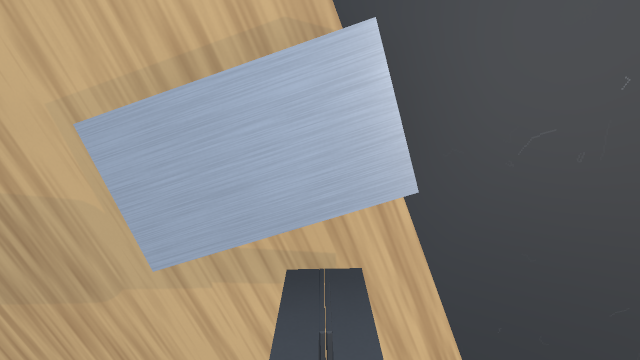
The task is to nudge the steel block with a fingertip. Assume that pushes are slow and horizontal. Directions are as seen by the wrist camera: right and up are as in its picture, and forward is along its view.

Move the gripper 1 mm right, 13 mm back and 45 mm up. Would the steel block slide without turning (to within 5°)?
No
